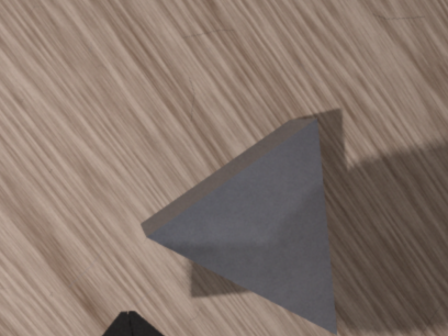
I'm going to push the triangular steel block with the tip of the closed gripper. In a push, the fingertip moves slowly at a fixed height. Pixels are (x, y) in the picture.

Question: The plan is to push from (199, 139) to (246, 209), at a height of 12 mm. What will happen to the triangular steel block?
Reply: It slides along with almost no turn.
